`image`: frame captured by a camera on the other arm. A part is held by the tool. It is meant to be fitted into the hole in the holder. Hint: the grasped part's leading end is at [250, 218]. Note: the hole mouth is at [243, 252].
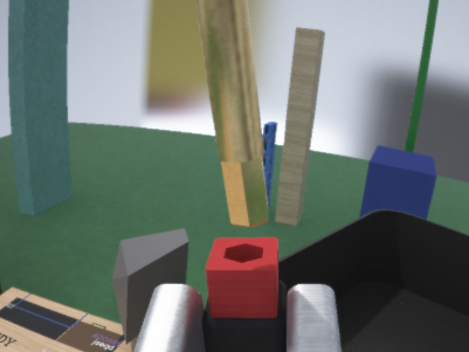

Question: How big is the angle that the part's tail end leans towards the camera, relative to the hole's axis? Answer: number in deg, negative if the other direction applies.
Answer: 5
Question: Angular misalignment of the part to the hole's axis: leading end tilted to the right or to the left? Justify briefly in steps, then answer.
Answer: Leading end at [250, 218]
20 mm back along its center line: [232, 83]
If it were straight, that would be at [246, 81]
The difference has a component of 14.4 px to the left
At about 7.66 px/mm, that's 14.4 / 7.66 = 1.9 mm
Its tail end leans asin(1.9 / 20) = 5° that way, so its leading end points to the right
So: Right
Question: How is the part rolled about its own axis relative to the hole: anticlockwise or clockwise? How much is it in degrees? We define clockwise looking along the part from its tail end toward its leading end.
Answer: Anticlockwise, 2 deg
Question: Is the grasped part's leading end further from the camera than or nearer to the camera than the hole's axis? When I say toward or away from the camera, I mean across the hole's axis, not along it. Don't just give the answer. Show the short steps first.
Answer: Leading end at [250, 218], hole at [243, 252]
Gap along the axis ≈ 7.0 mm
Pushed straight in, it lands at [252, 261]
Its miss has a component of 9.1 px nearer to the camera
Scale that way ≈ 2.85 px/mm
Offset = 9.1 / 2.85 = 3.2 mm
So: Nearer
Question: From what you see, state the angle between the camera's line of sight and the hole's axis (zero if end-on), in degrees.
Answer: 64 deg
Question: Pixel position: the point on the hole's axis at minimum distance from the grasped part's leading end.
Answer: [241, 211]
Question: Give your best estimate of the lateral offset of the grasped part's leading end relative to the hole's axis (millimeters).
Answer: 3.4 mm
